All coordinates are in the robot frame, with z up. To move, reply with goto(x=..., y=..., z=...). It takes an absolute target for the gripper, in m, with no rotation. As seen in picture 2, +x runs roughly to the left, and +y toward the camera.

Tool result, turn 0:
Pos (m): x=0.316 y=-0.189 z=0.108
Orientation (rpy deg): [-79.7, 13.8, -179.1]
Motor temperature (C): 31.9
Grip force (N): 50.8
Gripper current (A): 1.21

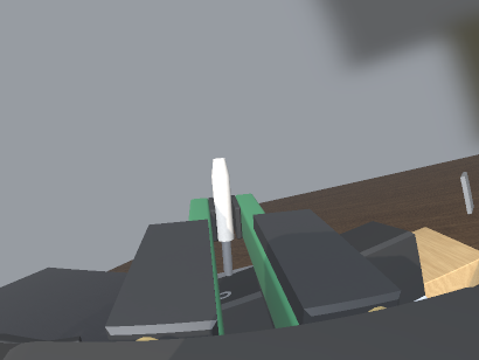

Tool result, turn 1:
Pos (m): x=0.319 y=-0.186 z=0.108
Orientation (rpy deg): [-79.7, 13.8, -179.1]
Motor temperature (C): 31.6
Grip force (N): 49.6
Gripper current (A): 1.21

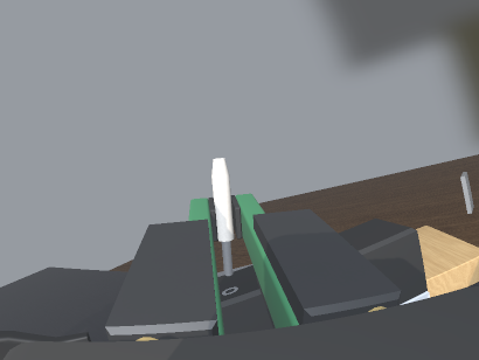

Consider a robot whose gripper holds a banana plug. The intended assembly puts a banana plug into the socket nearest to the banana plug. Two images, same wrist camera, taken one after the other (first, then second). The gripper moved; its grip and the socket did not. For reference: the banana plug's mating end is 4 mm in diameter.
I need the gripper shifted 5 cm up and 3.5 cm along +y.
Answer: goto(x=0.319, y=-0.151, z=0.158)
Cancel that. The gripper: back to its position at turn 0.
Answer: goto(x=0.316, y=-0.189, z=0.108)
